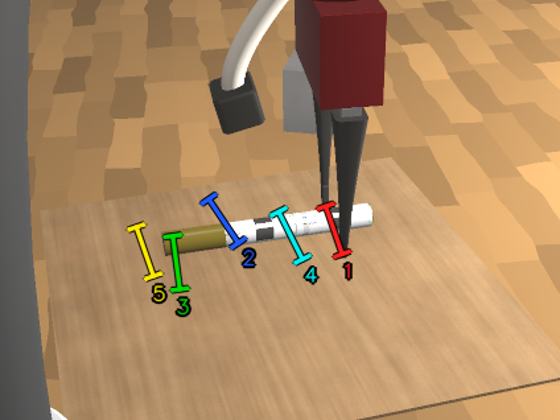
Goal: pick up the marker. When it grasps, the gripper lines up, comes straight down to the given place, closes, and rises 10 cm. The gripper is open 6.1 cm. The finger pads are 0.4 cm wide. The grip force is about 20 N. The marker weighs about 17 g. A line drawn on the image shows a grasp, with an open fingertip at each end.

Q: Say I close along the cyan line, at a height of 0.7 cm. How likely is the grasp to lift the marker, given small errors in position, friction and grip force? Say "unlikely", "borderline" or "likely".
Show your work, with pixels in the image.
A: Open fingertips: [278, 211] and [302, 259]
Way in: clear.
The fingers overlap it by 1.0 cm from their tips.
Width at the pads: 1.5 cm
Once gripped, the pads press on it about 5° from head-on.
Weight: about 17 g
Center of mass: [267, 229], 1.3 cm horizontally from the middle of where it's gripped
The pads can hold that.
Answer: likely
